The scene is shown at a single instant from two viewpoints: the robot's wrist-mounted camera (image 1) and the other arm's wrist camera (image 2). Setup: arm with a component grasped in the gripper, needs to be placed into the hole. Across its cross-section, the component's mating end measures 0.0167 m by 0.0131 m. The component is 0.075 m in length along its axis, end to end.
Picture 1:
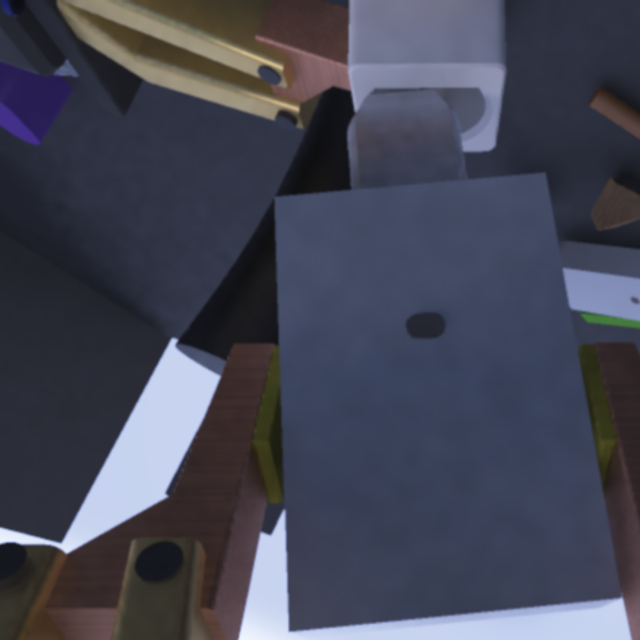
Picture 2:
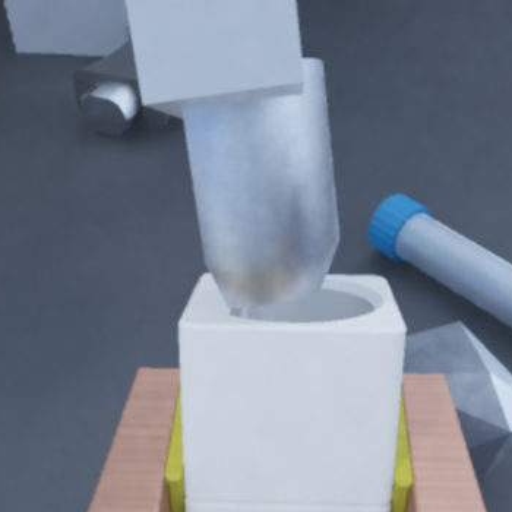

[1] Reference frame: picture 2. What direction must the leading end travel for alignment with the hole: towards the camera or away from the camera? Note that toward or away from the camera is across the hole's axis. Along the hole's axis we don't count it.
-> away
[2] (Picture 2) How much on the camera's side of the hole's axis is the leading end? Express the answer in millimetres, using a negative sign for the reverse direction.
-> +4
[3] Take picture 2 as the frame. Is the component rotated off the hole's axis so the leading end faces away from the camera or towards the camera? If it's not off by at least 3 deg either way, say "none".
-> towards
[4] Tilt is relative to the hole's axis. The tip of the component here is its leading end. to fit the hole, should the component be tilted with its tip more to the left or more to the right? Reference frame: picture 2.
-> left
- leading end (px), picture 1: (401, 108)
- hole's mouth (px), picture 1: (427, 113)
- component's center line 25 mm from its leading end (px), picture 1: (416, 252)
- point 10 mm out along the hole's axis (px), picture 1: (427, 172)
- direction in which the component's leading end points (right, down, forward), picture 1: [-0.10, -0.94, 0.34]
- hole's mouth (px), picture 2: (292, 297)
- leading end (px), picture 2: (264, 296)
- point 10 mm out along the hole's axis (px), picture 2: (294, 203)
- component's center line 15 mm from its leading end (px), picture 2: (244, 144)
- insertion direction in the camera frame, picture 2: [-0.01, 0.91, 0.42]
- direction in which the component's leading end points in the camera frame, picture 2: [0.13, 0.94, 0.33]
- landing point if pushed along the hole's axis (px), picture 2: (264, 306)
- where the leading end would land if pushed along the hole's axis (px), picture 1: (401, 102)
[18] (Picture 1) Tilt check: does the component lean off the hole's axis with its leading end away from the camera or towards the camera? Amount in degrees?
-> 8 deg away
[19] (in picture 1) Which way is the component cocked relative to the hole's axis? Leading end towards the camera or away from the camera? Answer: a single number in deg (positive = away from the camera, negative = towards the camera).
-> +8
